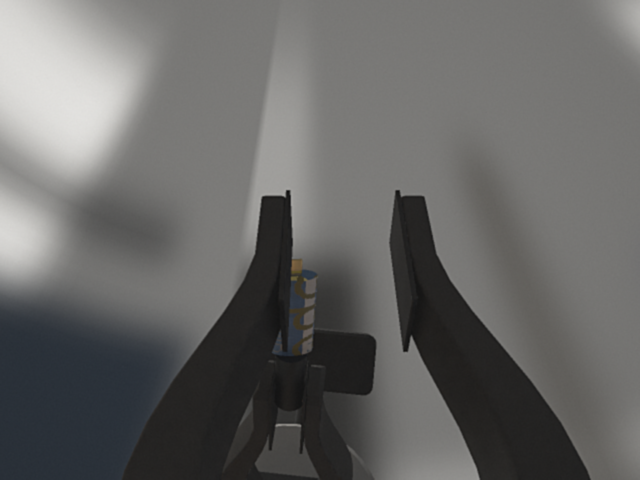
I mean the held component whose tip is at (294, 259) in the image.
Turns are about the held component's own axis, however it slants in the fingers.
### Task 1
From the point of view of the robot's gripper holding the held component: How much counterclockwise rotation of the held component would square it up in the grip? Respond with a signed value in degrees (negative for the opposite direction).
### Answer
11

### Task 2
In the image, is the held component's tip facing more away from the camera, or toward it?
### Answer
toward

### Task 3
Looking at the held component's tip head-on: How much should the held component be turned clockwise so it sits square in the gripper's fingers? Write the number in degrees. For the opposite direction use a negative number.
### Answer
11

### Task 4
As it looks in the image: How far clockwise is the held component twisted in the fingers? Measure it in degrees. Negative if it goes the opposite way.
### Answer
-11
